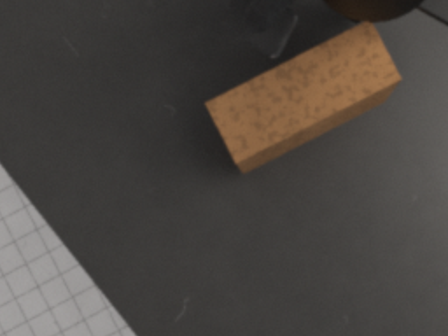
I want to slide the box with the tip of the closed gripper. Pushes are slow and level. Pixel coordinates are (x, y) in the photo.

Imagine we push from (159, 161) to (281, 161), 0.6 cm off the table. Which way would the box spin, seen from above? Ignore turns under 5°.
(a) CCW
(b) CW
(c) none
a
